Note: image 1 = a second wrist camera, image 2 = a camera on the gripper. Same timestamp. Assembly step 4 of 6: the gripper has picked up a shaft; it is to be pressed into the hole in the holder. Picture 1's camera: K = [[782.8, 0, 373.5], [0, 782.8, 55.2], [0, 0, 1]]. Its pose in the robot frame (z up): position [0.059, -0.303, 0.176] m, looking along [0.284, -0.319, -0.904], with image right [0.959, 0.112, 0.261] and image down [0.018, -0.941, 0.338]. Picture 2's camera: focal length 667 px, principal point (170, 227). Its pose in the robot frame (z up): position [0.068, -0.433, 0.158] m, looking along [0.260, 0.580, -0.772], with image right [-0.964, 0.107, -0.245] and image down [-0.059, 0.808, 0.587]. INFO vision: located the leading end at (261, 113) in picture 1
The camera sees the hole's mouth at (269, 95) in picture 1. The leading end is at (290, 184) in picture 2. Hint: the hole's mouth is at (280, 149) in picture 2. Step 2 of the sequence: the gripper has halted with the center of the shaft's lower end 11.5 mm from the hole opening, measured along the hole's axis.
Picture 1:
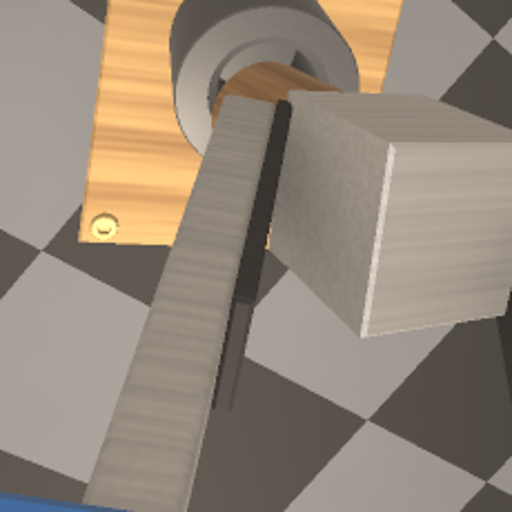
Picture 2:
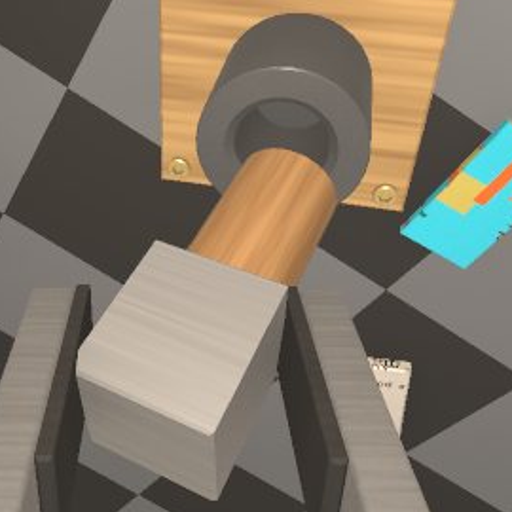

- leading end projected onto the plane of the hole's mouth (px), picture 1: (253, 89)
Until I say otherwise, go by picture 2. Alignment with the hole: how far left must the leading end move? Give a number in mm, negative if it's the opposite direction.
3
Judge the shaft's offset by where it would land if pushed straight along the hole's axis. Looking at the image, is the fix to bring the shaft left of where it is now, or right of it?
The fix is to bring it left.
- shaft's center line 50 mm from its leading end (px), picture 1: (415, 209)
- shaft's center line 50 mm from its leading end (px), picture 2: (172, 388)
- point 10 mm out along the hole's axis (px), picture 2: (274, 174)
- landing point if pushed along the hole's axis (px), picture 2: (296, 154)
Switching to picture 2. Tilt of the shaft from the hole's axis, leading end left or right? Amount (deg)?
right, 13 degrees
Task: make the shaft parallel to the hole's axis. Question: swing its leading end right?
no
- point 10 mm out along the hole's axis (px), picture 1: (277, 115)
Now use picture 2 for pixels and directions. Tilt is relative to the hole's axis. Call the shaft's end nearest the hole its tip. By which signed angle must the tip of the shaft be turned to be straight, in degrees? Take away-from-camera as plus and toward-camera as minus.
+12°
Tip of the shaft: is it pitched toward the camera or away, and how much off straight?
Toward, 12°
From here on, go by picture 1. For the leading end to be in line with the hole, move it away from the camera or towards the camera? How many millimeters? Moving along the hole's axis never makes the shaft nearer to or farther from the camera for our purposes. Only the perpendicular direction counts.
away, 2 mm
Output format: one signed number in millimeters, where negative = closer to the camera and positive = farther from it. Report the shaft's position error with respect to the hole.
-2
